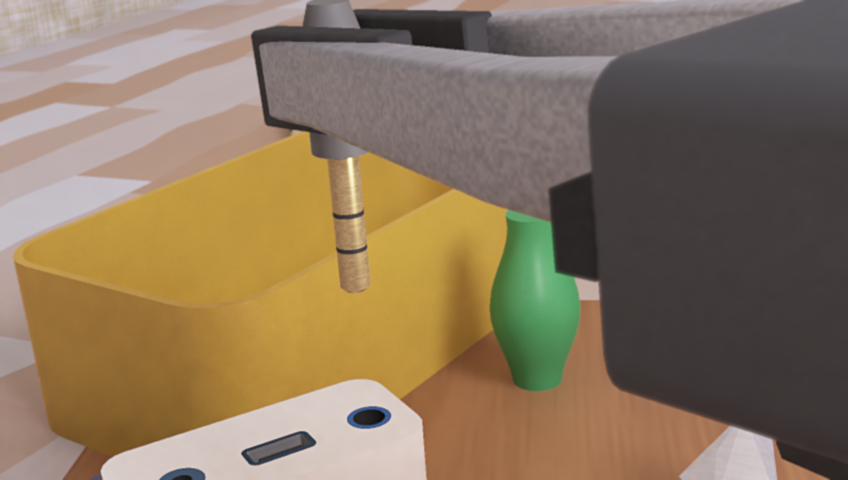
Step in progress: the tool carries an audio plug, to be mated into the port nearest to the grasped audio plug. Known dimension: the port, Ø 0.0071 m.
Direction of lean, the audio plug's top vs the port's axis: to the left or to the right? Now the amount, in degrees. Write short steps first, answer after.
Lower end at [355, 289]
50 mm back along its center line: [332, 49]
If it were straight, that would be at [332, 49]
The difference has a component of 0.4 px to the left
At about 5.24 px/mm, that's 0.4 / 5.24 = 0.1 mm
Its top leans asin(0.1 / 50) = 0° that way
Final answer: 0°
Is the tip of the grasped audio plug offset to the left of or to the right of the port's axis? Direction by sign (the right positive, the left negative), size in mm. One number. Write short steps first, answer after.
Lower end at [355, 289], port at [369, 417]
Gap along the axis ≈ 30.3 mm
Pushed straight in, it lands at [368, 417]
Its miss has a component of 0.9 px to the left
Scale that way ≈ 4.62 px/mm
Offset = 0.9 / 4.62 = 0.2 mm
Final answer: -0.2
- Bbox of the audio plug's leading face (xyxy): [345, 284, 366, 293]
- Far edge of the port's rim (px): [368, 409]
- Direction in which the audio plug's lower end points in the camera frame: [0.07, 0.93, 0.36]
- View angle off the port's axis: 60°
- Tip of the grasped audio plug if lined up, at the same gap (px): [356, 289]
